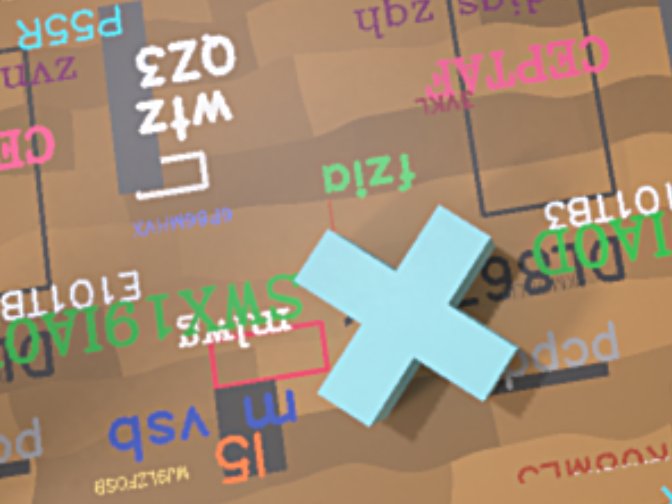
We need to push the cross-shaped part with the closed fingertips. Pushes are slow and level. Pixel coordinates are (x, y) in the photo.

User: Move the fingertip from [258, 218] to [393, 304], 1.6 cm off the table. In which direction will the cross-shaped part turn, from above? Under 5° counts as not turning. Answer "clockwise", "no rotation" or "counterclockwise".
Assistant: no rotation

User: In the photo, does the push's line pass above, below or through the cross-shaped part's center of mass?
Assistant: Through it

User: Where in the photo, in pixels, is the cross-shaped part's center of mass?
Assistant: [411, 315]

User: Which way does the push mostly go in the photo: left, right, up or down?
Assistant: right
